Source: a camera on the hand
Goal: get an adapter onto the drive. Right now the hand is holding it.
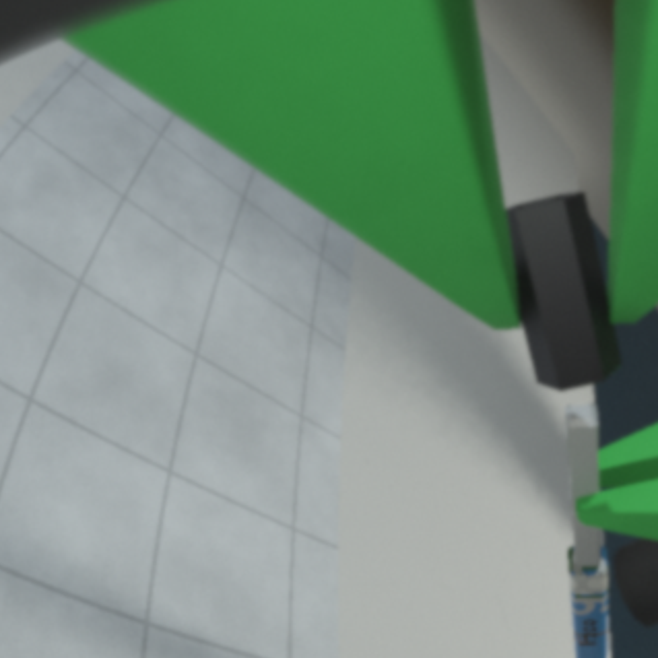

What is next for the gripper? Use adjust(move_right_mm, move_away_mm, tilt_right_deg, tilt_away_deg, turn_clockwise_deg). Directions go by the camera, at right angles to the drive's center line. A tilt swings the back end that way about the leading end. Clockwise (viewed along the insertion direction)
adjust(-0.1, 7.8, 10, -21, 4)
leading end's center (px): [579, 374]
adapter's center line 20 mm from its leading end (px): [553, 264]
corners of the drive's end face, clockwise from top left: [567, 403], [593, 402], [594, 420], [568, 421]
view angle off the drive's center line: 46 degrees
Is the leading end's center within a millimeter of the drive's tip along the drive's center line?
no
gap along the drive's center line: 16.4 mm
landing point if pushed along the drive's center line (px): [582, 439]
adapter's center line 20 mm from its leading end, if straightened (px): [575, 278]
